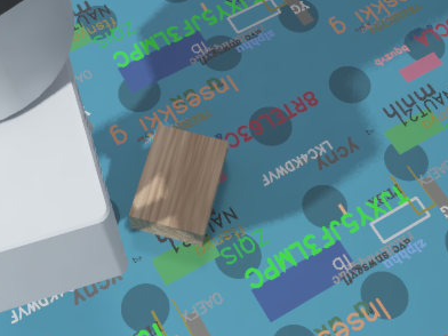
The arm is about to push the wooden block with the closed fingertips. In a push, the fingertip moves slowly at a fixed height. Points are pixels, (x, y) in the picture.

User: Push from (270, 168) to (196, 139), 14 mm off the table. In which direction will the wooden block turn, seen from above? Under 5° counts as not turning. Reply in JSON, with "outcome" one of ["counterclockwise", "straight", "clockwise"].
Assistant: {"outcome": "counterclockwise"}
